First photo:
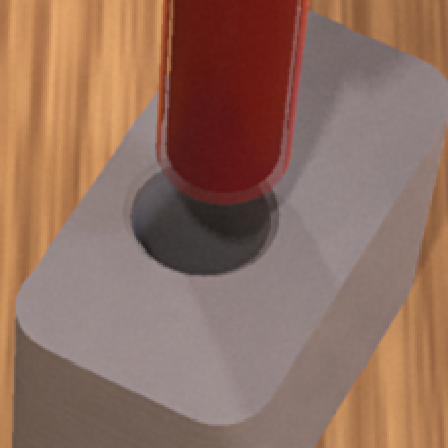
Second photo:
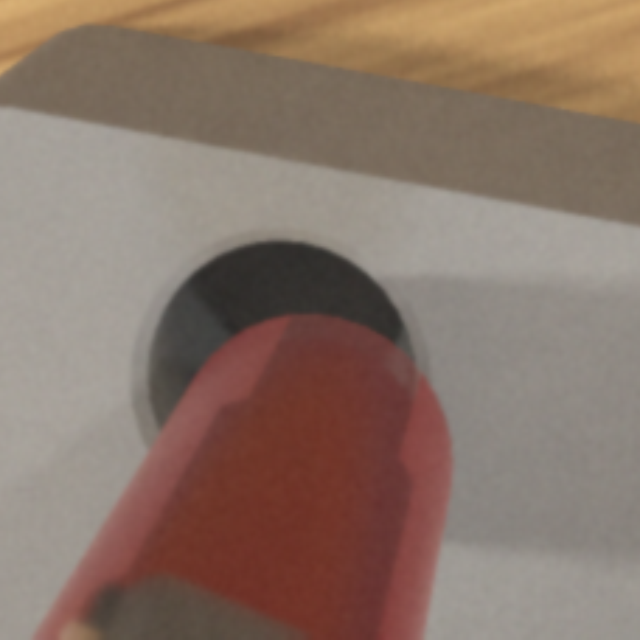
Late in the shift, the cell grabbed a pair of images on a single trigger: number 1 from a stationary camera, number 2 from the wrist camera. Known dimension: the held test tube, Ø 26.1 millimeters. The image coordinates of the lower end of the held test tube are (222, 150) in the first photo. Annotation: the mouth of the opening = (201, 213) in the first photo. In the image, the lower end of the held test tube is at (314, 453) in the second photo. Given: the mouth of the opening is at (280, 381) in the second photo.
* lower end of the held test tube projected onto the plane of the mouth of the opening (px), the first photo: (217, 198)
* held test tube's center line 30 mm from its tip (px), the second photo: (264, 582)
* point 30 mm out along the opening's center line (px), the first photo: (212, 117)
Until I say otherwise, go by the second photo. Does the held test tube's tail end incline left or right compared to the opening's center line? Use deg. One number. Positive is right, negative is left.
-4
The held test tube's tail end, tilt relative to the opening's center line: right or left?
left
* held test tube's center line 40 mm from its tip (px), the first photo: (233, 25)
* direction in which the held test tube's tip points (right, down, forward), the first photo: [0.03, 0.44, 0.90]
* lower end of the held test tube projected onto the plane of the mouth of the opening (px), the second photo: (324, 400)
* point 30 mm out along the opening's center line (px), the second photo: (251, 489)
